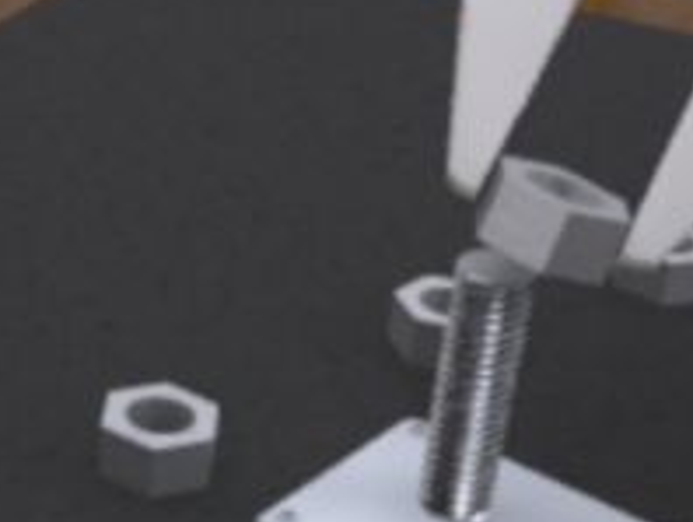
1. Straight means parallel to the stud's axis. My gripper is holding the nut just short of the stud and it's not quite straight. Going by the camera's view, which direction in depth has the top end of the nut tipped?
Away from the camera

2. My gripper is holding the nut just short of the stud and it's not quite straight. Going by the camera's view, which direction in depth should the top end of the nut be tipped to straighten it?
Toward the camera

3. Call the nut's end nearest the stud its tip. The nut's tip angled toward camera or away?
toward

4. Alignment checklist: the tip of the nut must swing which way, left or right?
right

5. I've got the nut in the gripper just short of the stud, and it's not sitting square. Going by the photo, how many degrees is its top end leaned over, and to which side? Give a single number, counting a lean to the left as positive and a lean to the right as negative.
-13°

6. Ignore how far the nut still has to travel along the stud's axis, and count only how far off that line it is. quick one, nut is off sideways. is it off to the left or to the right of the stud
to the right

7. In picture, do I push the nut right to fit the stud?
No
